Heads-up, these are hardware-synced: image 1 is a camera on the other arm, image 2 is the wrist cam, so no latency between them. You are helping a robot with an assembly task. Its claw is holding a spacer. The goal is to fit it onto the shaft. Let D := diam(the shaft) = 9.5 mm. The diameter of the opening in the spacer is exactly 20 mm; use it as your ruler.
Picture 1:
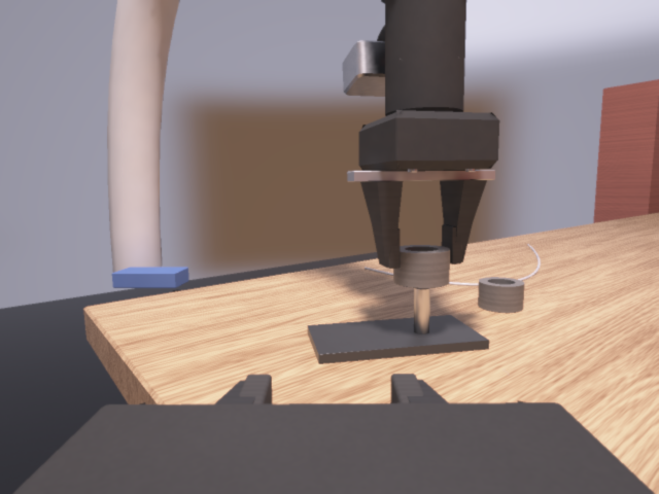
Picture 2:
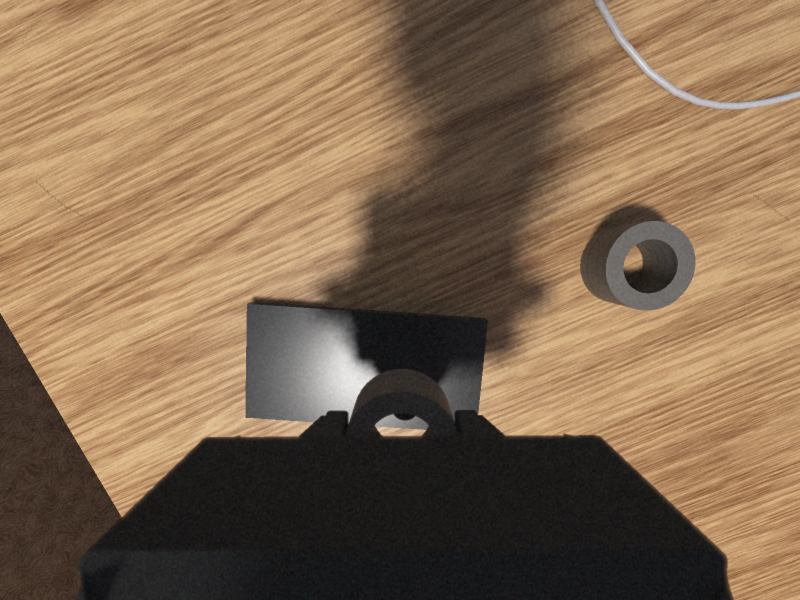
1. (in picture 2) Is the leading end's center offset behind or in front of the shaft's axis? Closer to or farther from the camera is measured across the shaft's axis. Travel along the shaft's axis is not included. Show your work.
Picture 2: leading end at (401, 415), shaft at (405, 407)
Picture 1: leading end at (421, 281), shaft at (422, 287)
Let g be the gap along the axis, d the offset away from picture 2's camera, and s the offset to the right in picture 2
s ≈ -1.2 mm
In picture 2 it looks 2.4 mm out along the axis: 0.41 g + 0.91 d + 0.01 s = 2.4
In picture 1 it looks 3.5 mm out along the axis: 0.97 g - 0.21 d + 0.11 s = 3.5
Solving: g = 3.9 mm, d = 0.9 mm
So: behind
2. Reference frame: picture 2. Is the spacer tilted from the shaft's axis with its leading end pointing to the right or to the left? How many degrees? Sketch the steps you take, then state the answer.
Leading end at (401, 415)
10 mm back along its center line: (401, 429)
If it were straight, that would be at (401, 429)
The difference has a component of 0.2 px to the left
At about 3.16 px/mm, that's 0.2 / 3.16 = 0.1 mm
Its rear end leans asin(0.1 / 10) = 1° that way, so its leading end points to the right
So: right, 1°
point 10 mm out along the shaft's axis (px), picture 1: (422, 271)
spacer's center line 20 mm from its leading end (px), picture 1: (421, 249)
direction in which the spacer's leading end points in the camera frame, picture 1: [0.02, 0.99, 0.15]
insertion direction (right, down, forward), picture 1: [0.02, 0.99, 0.14]
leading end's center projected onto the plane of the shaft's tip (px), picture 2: (401, 410)
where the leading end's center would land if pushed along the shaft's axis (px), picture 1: (421, 288)
